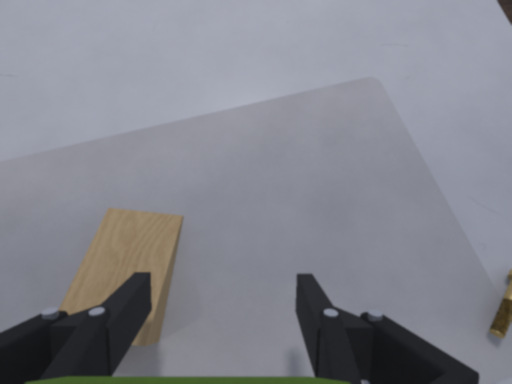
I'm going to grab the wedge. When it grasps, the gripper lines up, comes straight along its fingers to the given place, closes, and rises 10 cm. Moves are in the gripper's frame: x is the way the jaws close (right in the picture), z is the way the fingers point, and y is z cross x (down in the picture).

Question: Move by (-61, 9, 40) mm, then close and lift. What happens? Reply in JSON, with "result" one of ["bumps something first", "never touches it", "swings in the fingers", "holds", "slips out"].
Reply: {"result": "holds"}

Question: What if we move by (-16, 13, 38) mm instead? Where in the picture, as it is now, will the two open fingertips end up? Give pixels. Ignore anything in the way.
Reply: (144, 282) and (258, 283)

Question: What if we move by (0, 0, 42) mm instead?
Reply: (173, 258) and (285, 260)

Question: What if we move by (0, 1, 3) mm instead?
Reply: (153, 290) and (294, 291)
